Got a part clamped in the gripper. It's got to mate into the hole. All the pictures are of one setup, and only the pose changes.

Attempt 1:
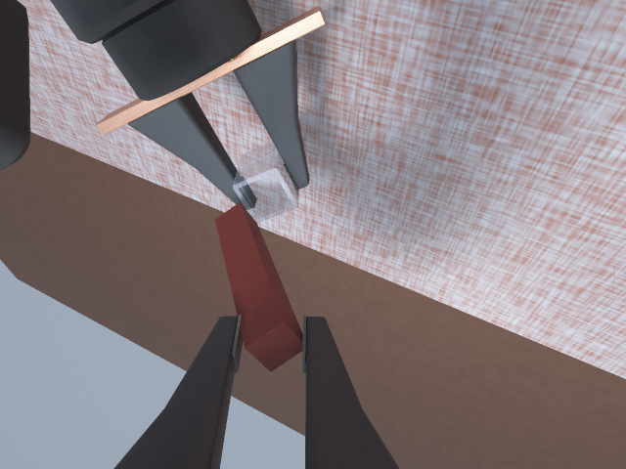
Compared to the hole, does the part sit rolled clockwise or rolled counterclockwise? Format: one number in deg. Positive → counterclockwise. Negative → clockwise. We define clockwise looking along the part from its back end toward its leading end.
4

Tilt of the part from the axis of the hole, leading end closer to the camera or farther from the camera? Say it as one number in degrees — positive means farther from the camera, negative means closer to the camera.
12

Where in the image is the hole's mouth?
x=265, y=197

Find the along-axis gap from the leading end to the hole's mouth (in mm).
11.4 mm

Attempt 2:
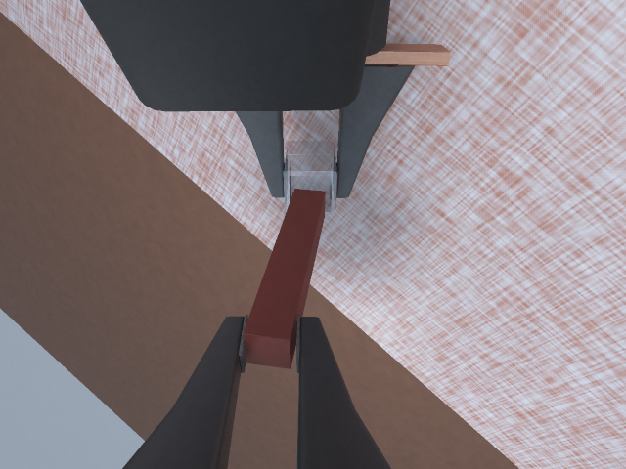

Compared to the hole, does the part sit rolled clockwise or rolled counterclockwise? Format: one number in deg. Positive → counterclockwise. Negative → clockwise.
0

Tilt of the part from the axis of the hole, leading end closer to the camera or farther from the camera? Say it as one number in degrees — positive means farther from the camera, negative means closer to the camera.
1

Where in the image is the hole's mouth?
x=310, y=194

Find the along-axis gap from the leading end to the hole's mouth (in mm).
3.5 mm

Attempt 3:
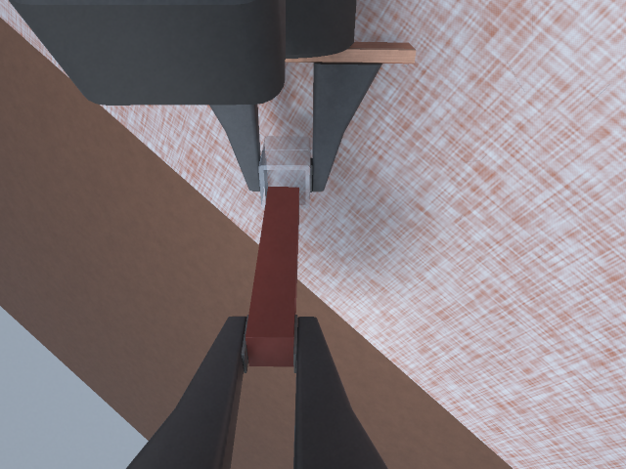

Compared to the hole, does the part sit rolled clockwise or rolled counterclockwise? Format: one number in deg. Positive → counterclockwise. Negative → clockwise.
0

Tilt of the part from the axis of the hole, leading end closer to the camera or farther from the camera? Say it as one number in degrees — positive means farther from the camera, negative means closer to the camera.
0

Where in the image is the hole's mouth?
x=285, y=188

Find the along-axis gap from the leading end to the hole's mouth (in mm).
10.4 mm

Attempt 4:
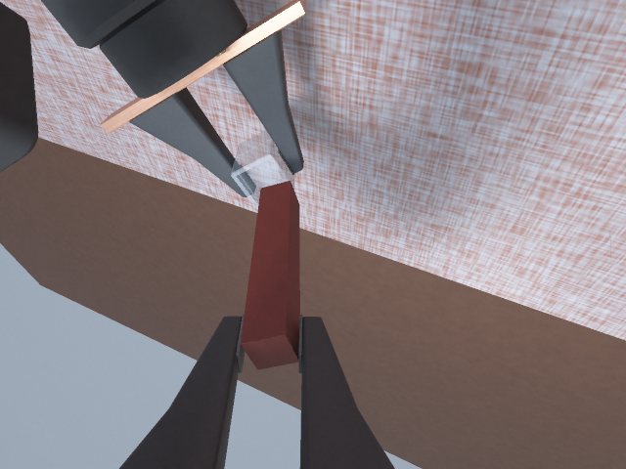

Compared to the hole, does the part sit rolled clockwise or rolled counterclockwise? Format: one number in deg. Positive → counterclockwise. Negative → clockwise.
-12

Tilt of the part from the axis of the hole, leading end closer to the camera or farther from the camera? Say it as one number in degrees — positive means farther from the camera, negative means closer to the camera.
0

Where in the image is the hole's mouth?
x=263, y=182

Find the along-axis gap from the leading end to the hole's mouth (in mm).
21.9 mm
